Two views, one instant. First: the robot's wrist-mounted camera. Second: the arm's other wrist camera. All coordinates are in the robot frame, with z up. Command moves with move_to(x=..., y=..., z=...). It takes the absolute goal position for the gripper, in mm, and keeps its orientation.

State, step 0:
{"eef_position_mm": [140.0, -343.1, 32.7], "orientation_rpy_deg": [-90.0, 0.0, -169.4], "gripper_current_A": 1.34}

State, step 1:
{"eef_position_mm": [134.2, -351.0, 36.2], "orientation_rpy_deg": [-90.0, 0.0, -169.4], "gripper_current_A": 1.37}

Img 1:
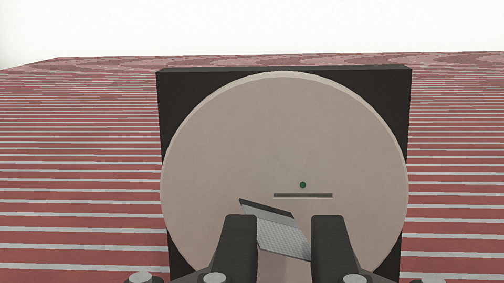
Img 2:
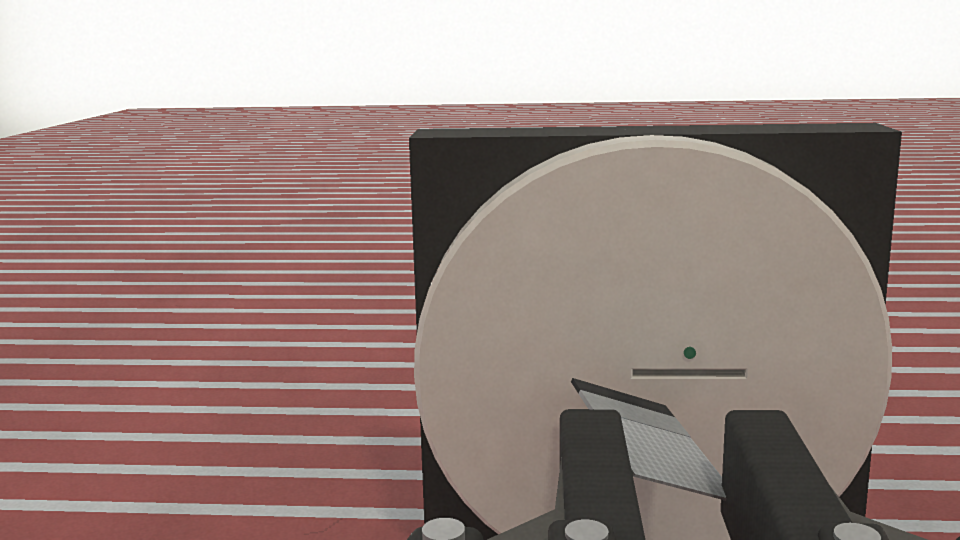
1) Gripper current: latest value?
1.37 A
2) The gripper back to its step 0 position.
move_to(x=140.0, y=-343.1, z=32.7)
